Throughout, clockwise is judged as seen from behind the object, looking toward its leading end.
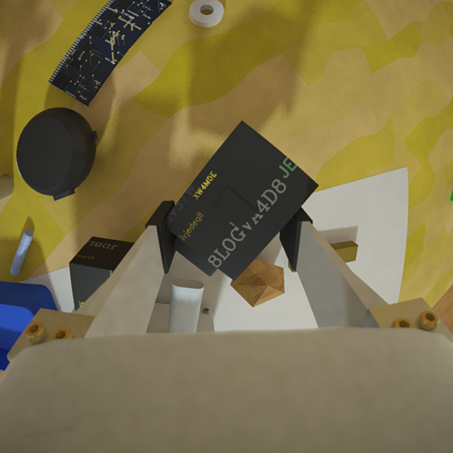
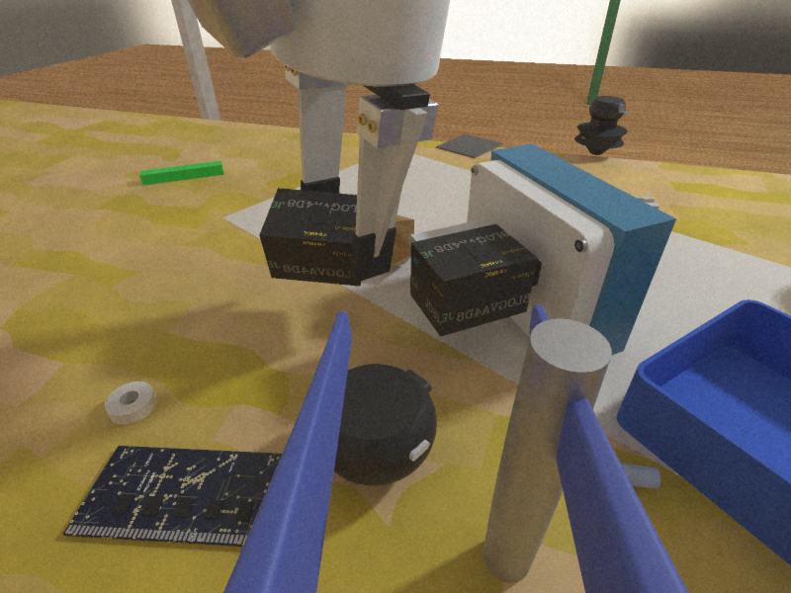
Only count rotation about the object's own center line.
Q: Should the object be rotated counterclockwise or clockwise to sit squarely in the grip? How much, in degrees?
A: 7.2° counterclockwise
